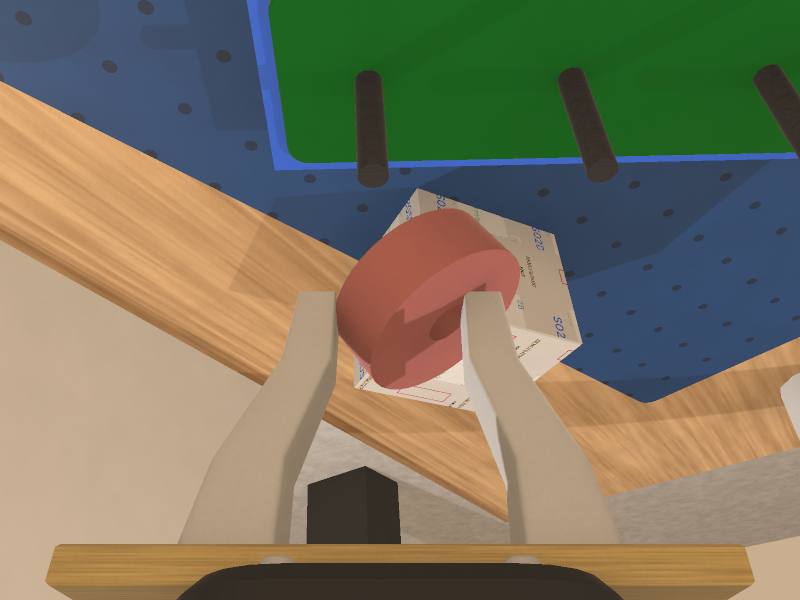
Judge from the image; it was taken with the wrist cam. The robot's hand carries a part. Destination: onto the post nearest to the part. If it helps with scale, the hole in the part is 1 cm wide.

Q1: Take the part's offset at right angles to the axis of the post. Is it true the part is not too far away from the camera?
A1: Yes

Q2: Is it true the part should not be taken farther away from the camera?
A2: No

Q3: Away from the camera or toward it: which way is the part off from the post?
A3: toward

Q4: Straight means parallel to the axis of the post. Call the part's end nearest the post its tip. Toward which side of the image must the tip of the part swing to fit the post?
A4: Right

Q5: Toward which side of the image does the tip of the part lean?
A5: Left

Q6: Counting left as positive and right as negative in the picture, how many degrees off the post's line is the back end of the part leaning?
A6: -31°

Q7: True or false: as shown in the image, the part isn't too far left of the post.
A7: True

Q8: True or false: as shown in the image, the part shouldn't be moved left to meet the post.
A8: False

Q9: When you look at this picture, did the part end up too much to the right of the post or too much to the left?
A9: right
